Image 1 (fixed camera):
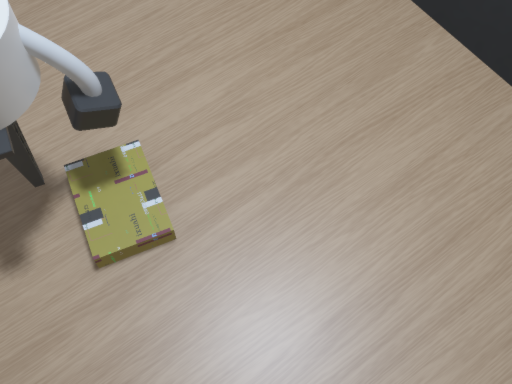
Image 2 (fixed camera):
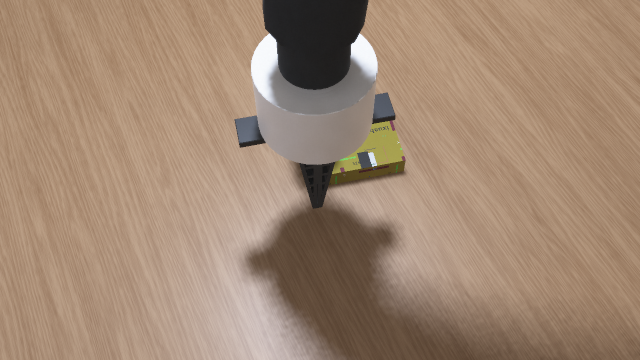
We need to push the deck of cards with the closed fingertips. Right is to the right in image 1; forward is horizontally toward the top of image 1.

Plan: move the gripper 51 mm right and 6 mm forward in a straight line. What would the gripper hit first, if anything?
The deck of cards
